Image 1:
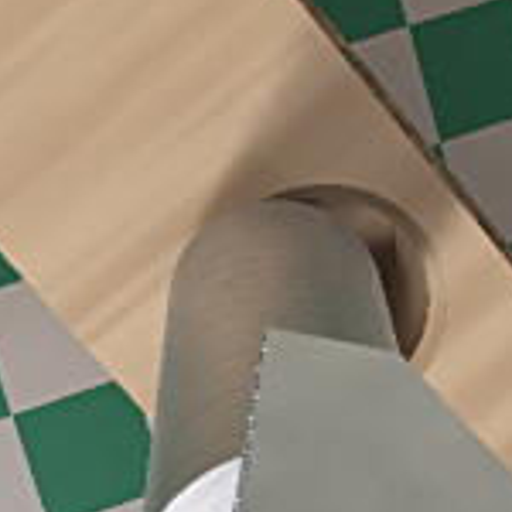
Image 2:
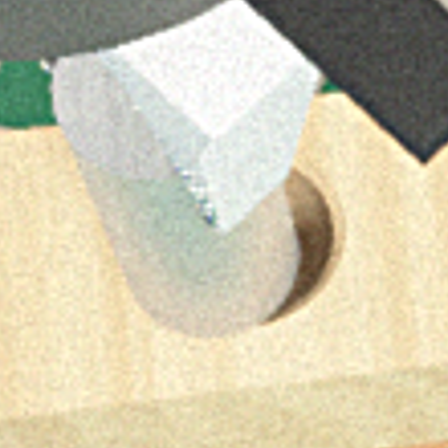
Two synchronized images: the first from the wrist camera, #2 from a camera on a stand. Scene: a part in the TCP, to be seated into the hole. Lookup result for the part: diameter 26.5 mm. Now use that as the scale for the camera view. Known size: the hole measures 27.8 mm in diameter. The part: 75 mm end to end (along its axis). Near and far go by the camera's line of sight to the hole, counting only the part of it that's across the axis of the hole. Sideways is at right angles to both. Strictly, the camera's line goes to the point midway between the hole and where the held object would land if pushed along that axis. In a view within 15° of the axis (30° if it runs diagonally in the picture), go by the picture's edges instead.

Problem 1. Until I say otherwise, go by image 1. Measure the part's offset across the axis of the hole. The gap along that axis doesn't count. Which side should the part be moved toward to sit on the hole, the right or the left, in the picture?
right
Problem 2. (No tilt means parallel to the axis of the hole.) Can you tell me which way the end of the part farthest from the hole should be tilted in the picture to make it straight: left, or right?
Right
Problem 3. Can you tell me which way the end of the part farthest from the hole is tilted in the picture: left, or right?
Left
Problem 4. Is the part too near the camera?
Yes
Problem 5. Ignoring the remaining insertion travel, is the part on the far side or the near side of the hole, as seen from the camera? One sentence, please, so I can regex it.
It is on the near side.
